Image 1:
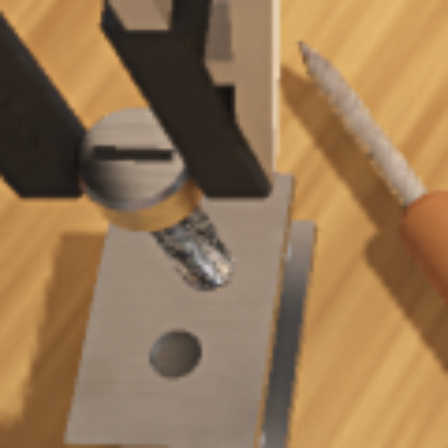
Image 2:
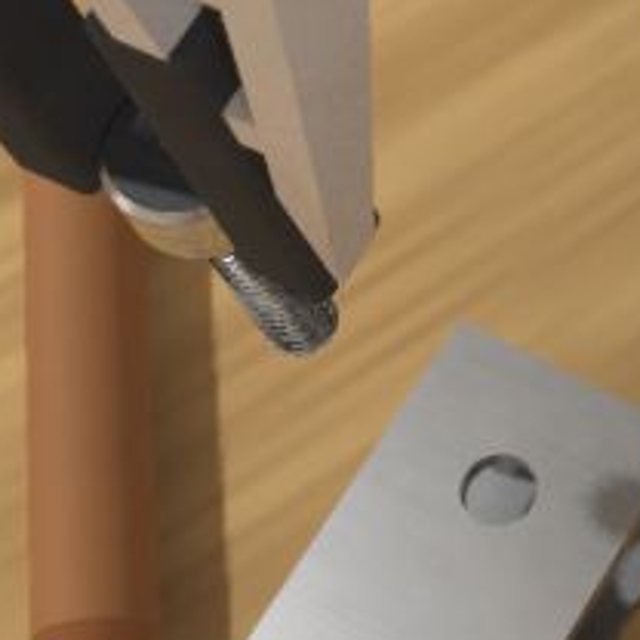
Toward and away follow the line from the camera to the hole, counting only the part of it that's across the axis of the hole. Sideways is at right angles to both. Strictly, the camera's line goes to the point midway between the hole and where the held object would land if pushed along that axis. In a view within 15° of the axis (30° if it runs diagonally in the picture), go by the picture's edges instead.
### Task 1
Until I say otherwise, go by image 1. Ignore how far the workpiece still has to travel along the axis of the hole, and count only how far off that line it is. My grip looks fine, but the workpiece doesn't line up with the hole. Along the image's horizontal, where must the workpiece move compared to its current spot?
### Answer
To the left of it.

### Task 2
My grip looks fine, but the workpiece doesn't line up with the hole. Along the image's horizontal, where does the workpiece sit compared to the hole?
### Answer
To the right of it.

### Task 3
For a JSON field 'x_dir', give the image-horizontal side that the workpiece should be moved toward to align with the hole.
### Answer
left

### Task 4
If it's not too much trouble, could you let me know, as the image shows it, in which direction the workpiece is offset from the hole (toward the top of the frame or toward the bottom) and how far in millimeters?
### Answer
Toward the top of the frame, 0.7 mm
